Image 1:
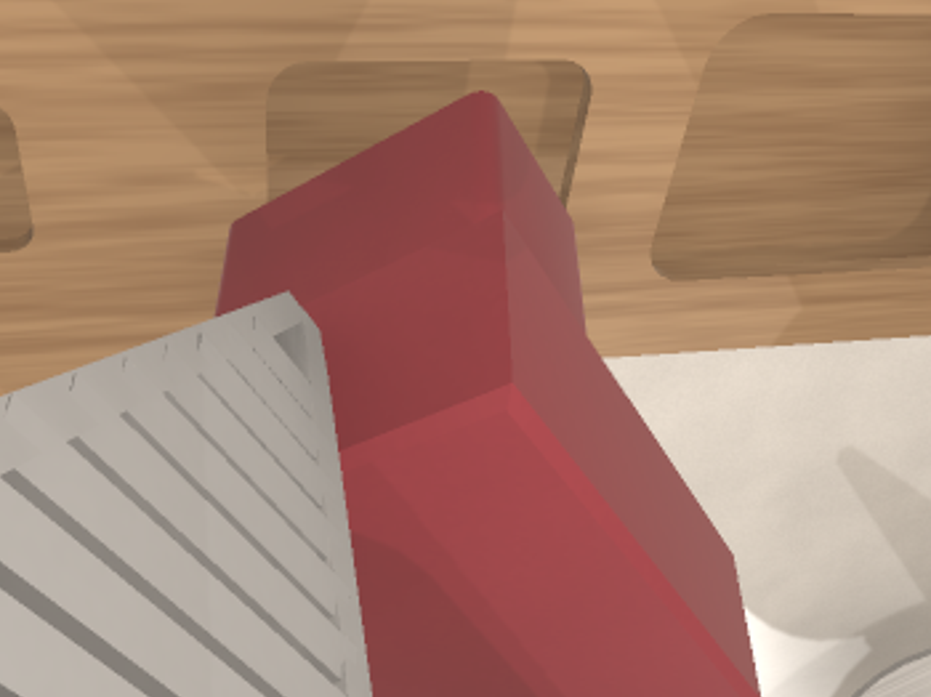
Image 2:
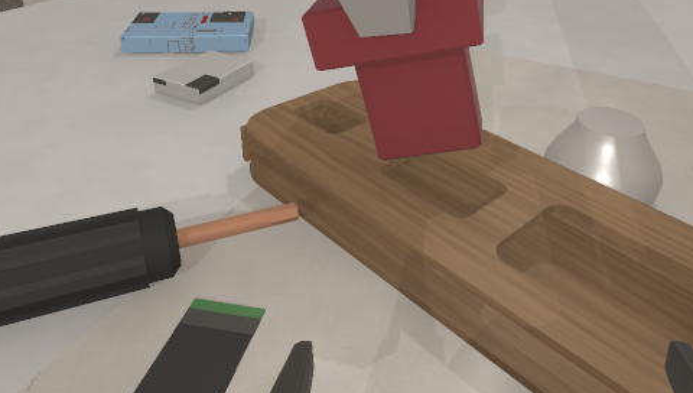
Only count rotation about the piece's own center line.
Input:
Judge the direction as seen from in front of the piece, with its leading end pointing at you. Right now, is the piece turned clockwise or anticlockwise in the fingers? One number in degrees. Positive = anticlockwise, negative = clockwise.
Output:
-3.4
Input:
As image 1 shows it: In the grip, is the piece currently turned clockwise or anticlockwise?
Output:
anticlockwise
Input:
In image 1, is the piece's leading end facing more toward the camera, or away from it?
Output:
away
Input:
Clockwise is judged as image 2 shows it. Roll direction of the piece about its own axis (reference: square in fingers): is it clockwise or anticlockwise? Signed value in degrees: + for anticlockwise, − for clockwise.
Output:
3.4
